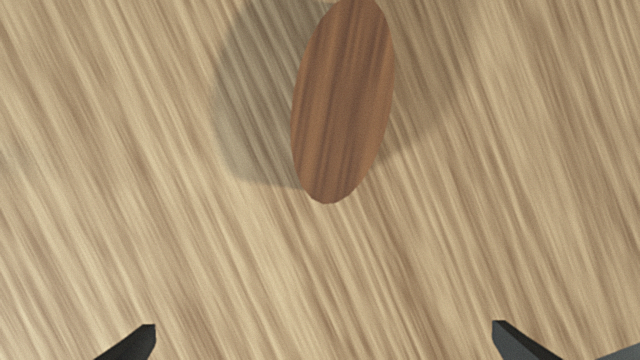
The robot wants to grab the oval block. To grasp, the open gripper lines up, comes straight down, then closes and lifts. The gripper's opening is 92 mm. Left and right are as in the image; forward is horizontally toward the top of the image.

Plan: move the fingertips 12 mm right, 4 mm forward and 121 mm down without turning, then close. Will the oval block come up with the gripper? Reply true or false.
false

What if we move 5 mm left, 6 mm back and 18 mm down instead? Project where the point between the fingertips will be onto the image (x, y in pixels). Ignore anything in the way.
(308, 322)

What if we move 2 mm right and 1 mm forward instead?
(332, 328)
